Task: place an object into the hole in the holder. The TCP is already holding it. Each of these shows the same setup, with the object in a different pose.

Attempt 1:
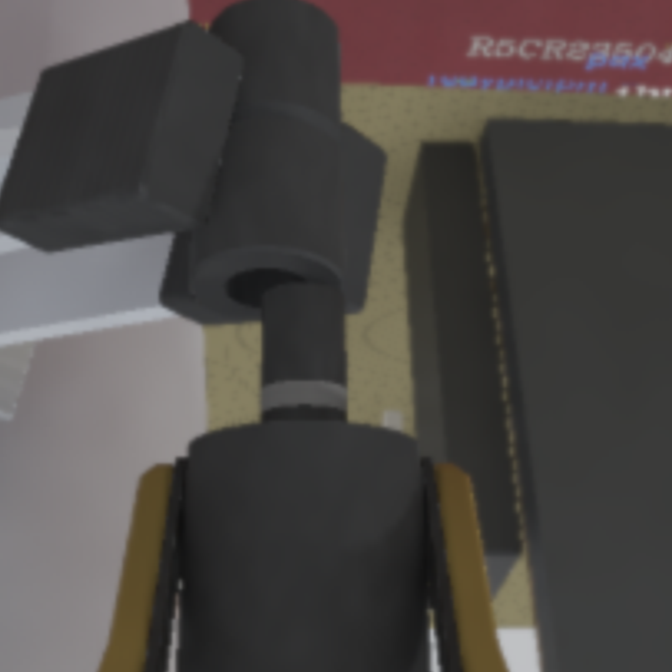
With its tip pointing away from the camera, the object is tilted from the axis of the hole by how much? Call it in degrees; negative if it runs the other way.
-8.2
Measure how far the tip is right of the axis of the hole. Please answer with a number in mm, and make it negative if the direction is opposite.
+4
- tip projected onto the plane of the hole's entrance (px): [303, 289]

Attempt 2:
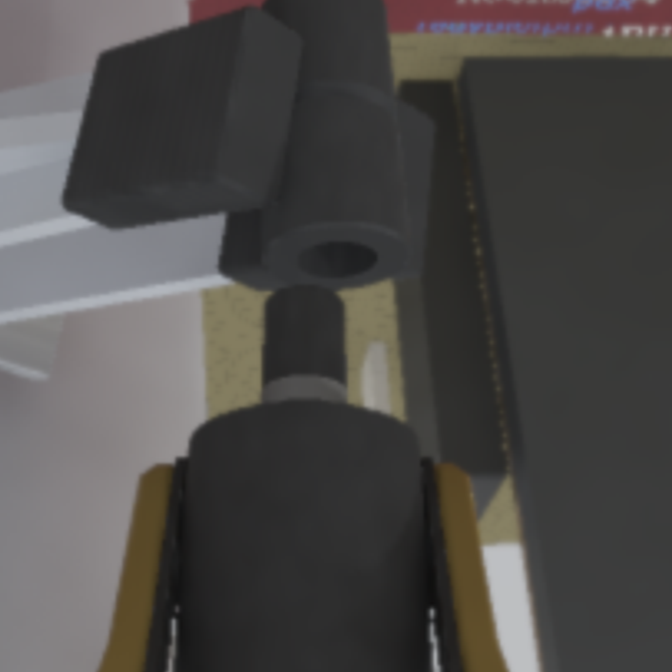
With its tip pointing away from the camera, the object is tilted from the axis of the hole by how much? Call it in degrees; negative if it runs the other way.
+3.0
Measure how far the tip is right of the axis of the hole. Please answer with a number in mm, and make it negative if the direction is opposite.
-3
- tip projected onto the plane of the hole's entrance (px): [302, 259]

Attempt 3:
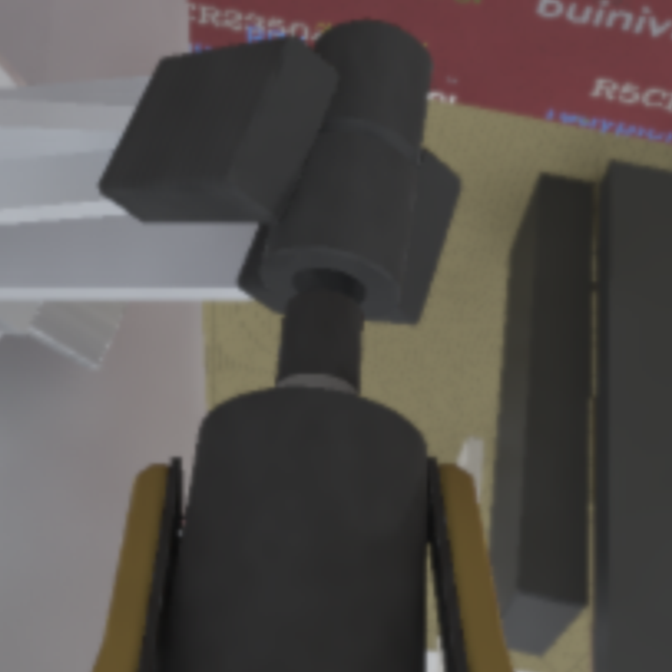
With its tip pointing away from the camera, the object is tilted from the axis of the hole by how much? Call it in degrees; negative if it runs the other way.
+6.6
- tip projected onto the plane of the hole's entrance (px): [333, 260]

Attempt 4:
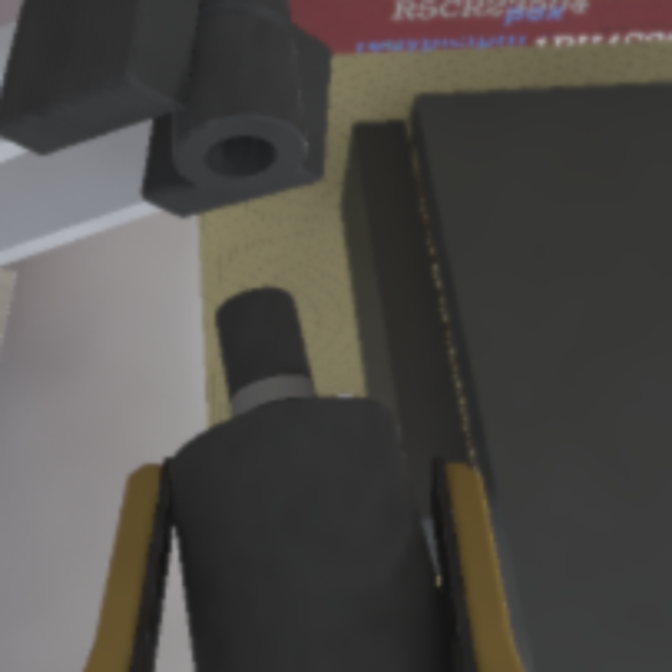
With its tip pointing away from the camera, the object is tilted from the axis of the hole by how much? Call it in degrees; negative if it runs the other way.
-0.2
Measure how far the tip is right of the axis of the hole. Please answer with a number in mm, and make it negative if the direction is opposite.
0
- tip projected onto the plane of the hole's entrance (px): [241, 131]

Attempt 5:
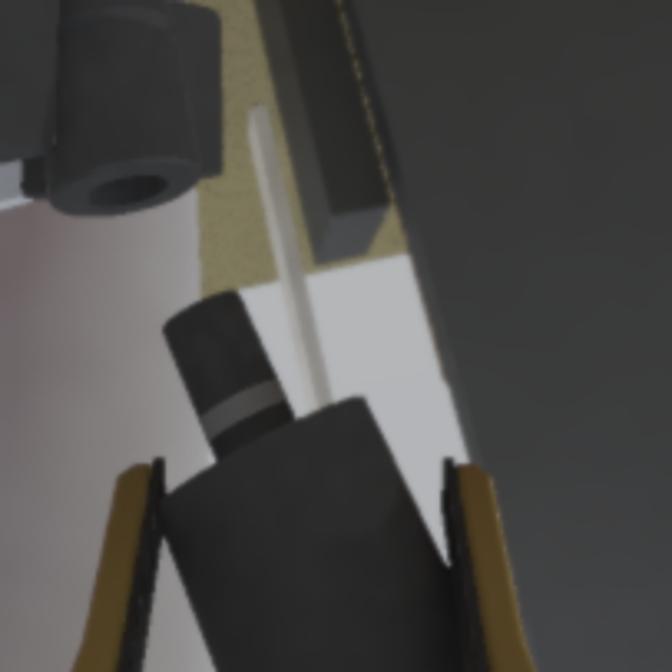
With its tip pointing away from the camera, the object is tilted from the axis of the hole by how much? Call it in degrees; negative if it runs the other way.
+1.2
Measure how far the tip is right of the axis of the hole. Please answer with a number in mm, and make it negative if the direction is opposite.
+5
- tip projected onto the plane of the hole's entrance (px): [177, 181]

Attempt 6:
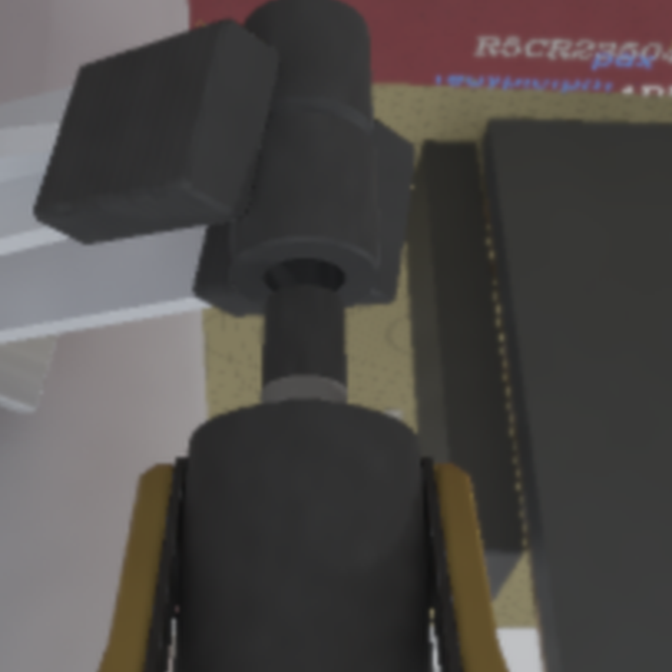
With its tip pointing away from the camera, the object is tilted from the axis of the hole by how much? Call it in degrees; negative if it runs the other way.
0.0
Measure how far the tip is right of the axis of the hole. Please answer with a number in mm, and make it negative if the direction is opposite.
0
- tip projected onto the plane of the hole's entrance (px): [304, 278]

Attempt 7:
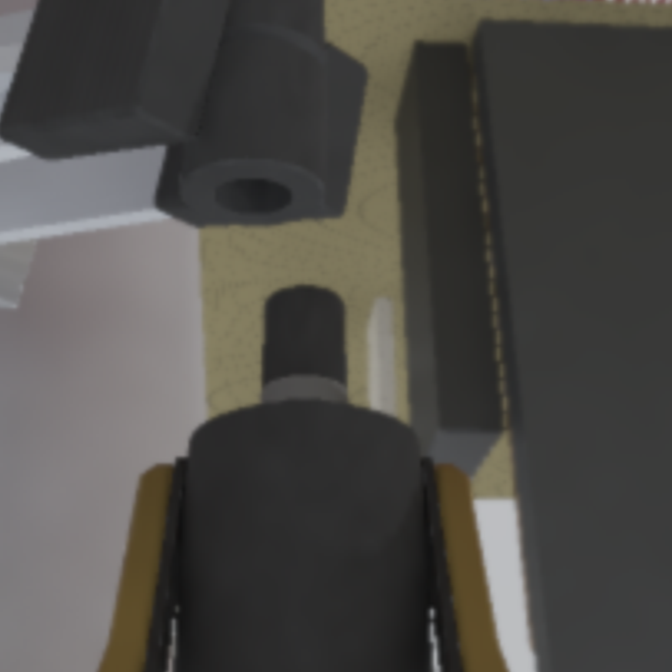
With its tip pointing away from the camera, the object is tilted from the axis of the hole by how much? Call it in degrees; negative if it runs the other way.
+5.0
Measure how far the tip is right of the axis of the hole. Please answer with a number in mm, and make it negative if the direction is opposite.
+5
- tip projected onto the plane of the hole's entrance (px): [305, 196]

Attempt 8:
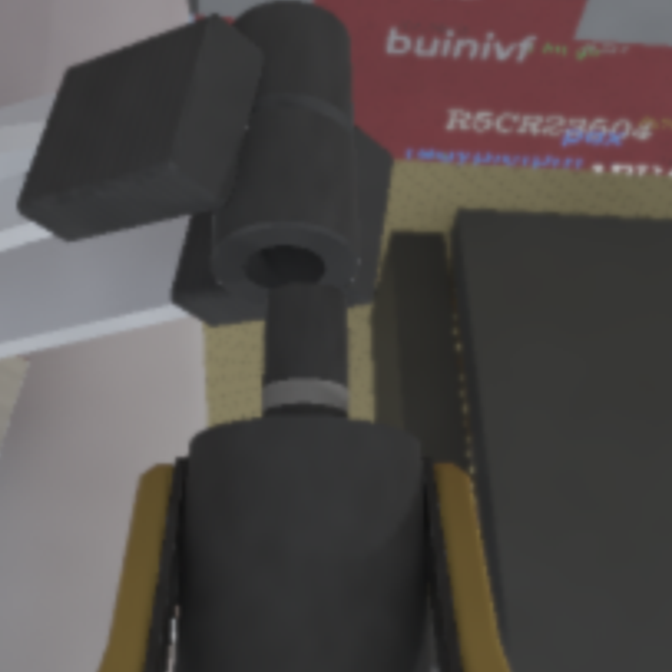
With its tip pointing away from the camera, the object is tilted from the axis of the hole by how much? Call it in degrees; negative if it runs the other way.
-10.8
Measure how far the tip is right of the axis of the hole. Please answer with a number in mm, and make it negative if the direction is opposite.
+2
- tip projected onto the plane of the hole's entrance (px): [306, 255]
